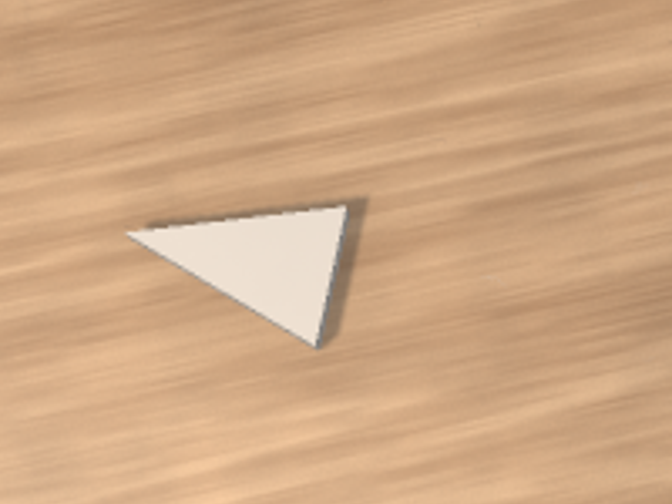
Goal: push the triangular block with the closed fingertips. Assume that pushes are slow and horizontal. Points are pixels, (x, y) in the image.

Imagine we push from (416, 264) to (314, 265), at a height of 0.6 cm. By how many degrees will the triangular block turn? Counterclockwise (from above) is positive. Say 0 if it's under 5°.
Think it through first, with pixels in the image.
In the image, it goes mostly left.
The center of mass is at (264, 265).
The push's line passes through the center of mass.
Pushing left, through the center of mass, slides it with almost no turn.
Answer: 0
